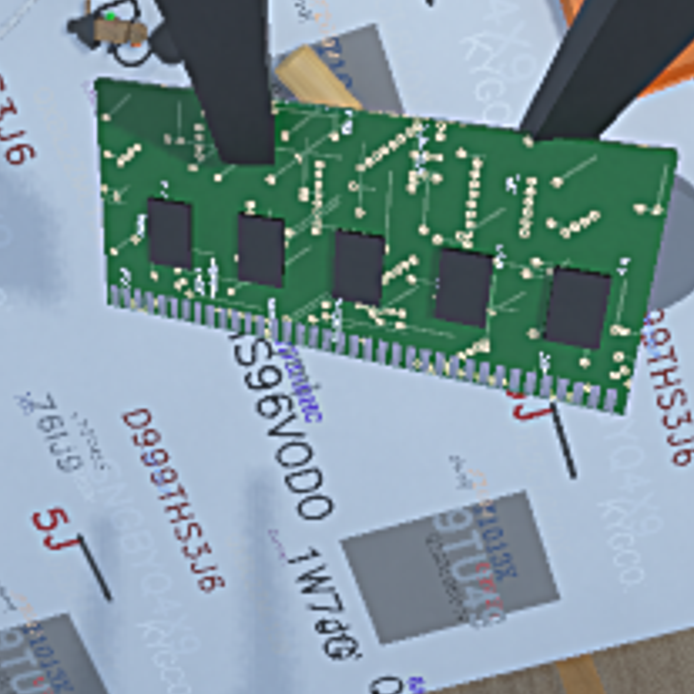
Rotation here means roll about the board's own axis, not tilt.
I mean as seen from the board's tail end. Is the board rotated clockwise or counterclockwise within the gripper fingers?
clockwise
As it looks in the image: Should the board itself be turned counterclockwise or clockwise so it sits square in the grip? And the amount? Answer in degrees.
counterclockwise, 14.5°
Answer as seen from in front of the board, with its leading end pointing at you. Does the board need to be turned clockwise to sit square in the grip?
yes
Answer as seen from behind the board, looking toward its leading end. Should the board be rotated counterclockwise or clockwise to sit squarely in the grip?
counterclockwise
